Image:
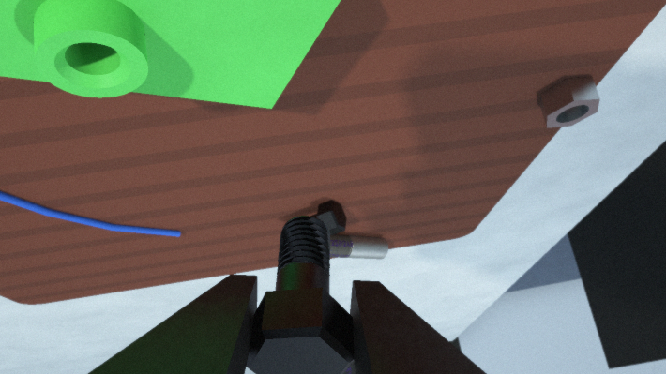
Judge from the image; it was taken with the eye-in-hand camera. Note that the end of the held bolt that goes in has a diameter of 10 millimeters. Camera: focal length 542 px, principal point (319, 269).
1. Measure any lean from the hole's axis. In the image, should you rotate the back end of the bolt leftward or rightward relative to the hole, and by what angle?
Rightward, 14°

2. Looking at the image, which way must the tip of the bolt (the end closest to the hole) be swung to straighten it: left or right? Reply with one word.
left

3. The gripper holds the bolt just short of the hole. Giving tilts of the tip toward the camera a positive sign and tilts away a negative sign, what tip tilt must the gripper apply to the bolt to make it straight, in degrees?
+30°

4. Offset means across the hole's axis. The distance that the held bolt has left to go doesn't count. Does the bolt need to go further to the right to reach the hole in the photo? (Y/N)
N

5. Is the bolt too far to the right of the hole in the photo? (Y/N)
Y
